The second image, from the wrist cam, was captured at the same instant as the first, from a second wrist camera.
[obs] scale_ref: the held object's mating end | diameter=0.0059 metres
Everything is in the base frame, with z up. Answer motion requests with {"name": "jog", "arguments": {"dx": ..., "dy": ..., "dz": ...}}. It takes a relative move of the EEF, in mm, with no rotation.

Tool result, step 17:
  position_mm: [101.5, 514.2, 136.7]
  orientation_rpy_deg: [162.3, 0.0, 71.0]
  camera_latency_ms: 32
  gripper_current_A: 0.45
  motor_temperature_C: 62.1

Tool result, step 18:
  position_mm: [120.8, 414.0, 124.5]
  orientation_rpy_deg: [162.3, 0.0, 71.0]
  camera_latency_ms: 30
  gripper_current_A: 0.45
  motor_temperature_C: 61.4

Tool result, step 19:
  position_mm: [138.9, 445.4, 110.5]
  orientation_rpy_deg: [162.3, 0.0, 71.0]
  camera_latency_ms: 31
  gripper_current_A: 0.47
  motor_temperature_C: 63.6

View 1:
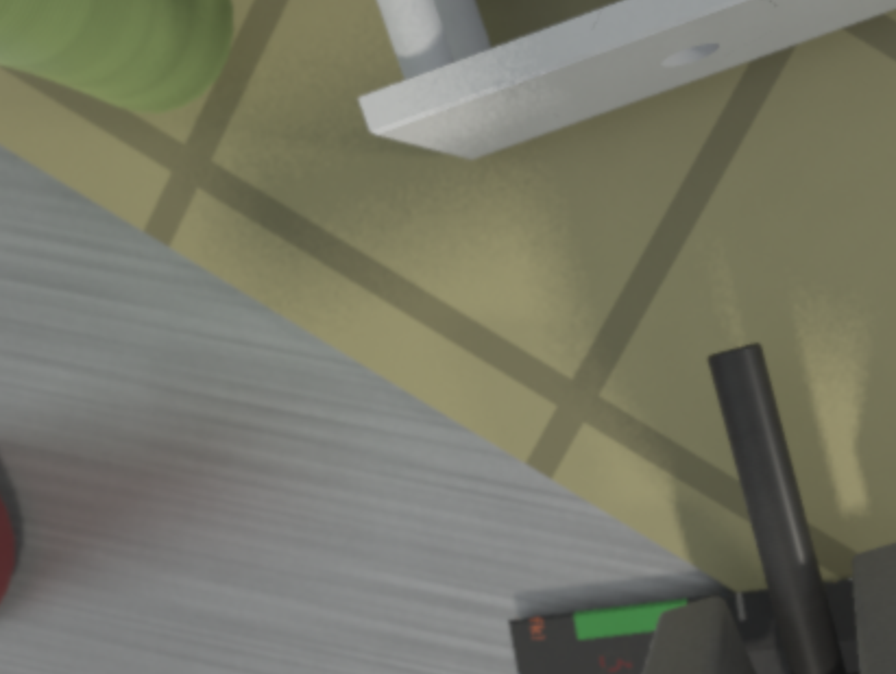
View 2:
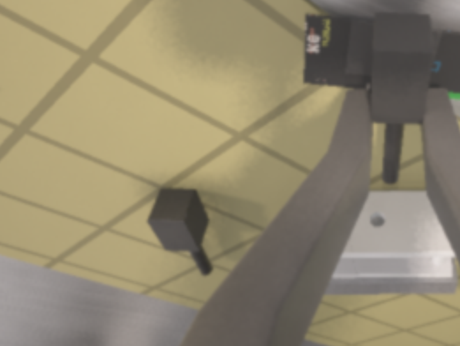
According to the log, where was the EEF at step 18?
[120.8, 414.0, 124.5]

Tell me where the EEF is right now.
[138.9, 445.4, 110.5]
